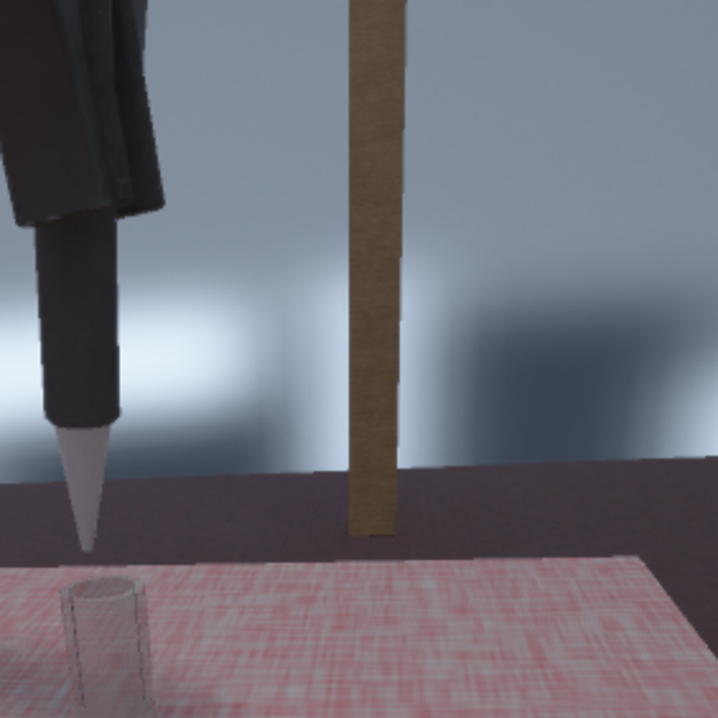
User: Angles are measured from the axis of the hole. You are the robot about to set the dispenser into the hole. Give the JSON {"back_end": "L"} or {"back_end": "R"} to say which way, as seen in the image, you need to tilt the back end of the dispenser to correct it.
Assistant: {"back_end": "L"}

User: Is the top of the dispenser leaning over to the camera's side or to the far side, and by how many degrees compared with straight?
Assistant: To the camera's side, 4 degrees.

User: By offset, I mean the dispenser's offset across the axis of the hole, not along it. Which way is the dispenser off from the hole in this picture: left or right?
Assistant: left

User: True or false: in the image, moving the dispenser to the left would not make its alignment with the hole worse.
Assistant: False

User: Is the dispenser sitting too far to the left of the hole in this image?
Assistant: Yes
